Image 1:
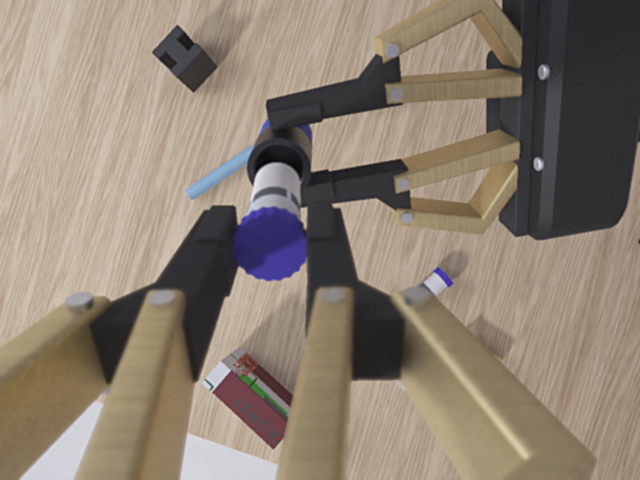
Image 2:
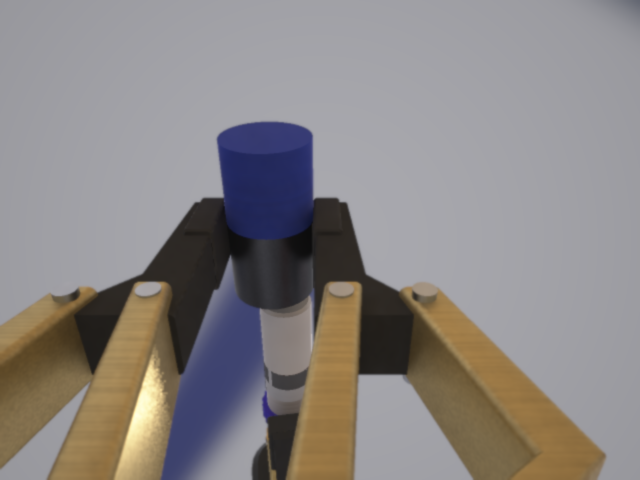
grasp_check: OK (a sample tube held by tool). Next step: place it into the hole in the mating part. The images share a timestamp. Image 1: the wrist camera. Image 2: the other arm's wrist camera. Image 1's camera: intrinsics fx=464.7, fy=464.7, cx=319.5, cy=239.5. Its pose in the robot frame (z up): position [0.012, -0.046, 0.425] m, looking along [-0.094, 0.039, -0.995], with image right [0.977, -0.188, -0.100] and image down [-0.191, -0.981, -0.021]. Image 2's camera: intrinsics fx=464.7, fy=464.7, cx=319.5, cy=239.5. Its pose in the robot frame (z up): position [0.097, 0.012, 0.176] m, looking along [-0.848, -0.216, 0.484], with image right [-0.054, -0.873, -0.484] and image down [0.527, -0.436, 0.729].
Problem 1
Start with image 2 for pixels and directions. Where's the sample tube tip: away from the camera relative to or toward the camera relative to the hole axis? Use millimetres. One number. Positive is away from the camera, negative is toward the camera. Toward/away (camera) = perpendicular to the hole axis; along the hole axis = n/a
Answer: 0

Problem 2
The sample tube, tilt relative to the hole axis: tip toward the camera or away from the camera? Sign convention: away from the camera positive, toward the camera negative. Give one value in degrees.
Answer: 2.3

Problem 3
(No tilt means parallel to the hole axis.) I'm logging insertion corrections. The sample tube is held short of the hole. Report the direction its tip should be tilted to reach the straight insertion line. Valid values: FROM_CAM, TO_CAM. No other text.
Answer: TO_CAM
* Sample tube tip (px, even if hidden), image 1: [277, 183]
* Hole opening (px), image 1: [279, 170]
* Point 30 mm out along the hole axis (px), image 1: [271, 201]
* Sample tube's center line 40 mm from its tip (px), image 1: [272, 233]
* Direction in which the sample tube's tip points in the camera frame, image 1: [-0.04, -0.45, 0.89]
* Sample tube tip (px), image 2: [285, 298]
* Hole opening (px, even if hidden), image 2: [274, 283]
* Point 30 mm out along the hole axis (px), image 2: [279, 356]
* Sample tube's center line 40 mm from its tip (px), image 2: [289, 391]
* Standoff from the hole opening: 6 mm
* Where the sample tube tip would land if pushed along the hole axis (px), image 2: [284, 282]
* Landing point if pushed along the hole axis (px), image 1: [278, 177]

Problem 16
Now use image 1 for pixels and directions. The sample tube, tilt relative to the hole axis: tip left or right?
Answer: Left

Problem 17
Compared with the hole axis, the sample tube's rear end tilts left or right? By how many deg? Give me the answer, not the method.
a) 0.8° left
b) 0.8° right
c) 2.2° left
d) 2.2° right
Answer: d
